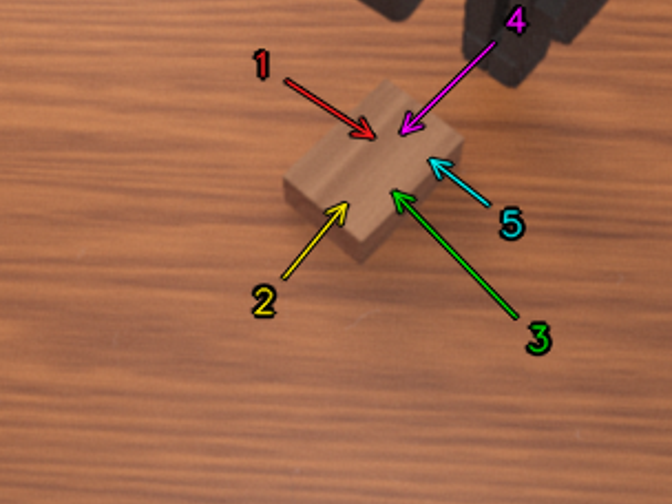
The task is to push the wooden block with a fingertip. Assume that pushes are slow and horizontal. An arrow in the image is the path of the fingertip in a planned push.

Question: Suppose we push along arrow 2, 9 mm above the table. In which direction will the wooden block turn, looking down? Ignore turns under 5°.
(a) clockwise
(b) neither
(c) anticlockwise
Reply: b
